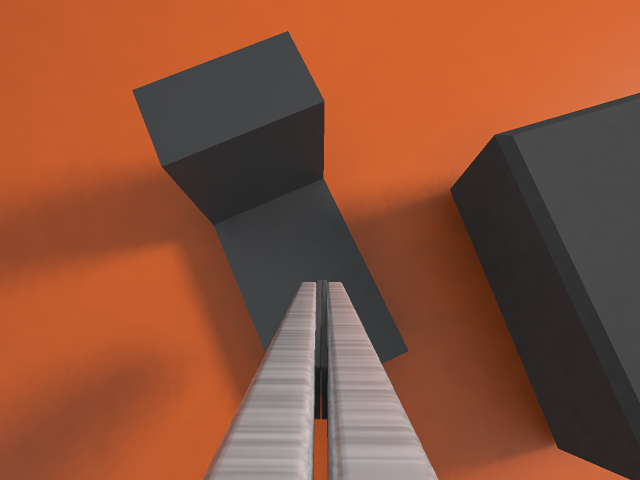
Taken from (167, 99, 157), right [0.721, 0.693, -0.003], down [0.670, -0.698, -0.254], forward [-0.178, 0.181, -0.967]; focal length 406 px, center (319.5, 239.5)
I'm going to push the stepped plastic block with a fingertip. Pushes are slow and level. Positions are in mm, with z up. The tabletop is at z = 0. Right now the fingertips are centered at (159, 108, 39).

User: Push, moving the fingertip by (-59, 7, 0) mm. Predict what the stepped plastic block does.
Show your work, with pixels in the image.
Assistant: The push goes from (321, 303) to (201, 158).
In the image, it goes mostly up.
The center of mass is at (269, 199). Projected to the push's height, it's at (262, 180).
The push's line passes left of the center of mass.
Pushing up, left of the center of mass, turns it clockwise.
Answer: It slides, and turns clockwise by about 20° (seen from above).

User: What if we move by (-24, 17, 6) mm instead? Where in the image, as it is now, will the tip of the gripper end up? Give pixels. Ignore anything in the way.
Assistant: (302, 200)

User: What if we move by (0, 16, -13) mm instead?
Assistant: (354, 272)

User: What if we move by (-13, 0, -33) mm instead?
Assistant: (296, 288)
